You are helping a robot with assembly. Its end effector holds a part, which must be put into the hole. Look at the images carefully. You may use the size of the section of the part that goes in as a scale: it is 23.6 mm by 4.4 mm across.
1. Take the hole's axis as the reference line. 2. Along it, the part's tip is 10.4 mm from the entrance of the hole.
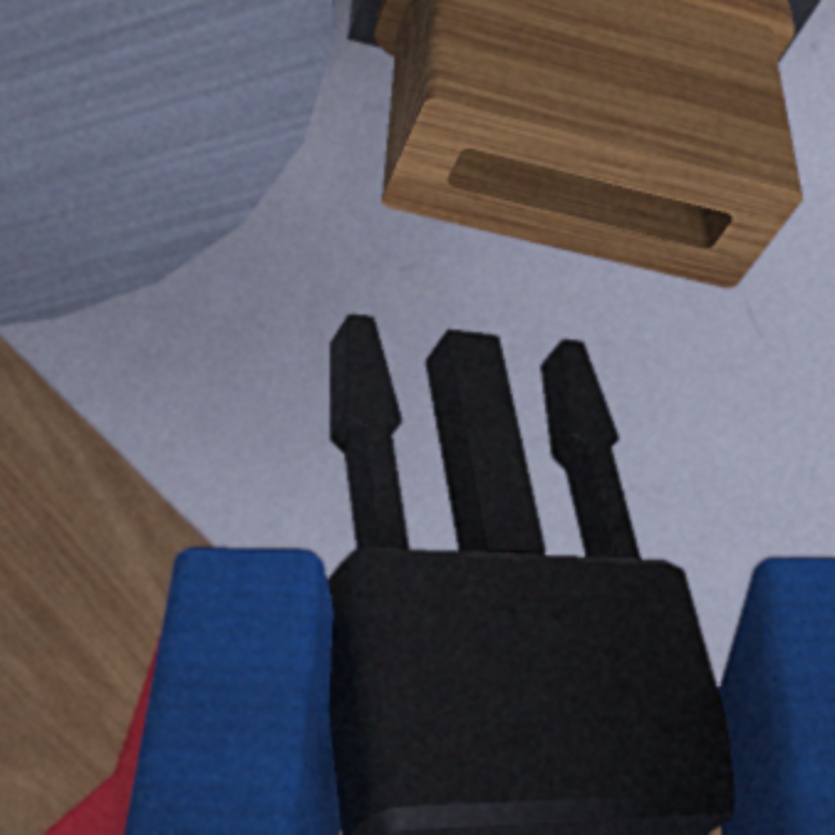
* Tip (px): (460,342)
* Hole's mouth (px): (591,200)
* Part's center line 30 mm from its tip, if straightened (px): (447,712)
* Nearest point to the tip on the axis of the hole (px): (596,300)
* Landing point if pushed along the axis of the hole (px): (464,244)
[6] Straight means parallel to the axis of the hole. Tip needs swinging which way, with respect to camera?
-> Away from the camera.
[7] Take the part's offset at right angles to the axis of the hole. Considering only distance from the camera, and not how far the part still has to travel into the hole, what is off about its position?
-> It is too far from the camera
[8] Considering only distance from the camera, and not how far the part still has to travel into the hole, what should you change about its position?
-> Move it closer to the camera
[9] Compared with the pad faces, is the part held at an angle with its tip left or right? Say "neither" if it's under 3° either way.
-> Left
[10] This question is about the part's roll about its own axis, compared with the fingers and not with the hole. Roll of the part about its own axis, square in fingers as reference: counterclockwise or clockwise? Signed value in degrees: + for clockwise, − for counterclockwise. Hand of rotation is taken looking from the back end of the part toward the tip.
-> 26
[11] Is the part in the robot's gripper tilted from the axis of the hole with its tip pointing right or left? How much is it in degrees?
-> Left, 11°
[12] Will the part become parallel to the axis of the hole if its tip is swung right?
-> Yes
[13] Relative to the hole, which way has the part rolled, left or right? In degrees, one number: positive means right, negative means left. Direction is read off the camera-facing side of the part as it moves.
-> 6
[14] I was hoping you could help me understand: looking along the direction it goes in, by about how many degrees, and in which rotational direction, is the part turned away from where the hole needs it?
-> 6° clockwise
